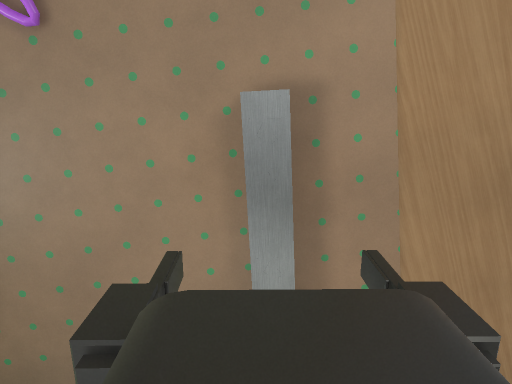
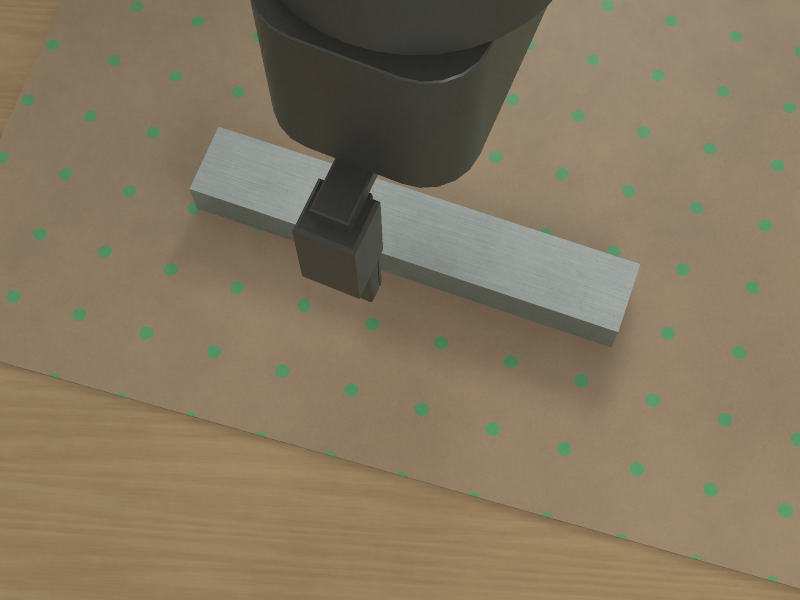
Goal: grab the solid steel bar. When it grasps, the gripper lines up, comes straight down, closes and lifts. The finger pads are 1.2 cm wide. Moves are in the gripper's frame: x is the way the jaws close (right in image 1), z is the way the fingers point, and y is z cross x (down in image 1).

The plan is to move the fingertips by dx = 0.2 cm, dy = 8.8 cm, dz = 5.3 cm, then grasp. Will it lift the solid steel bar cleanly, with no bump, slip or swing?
No.

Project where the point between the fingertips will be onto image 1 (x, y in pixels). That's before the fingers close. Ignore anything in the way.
(267, 349)
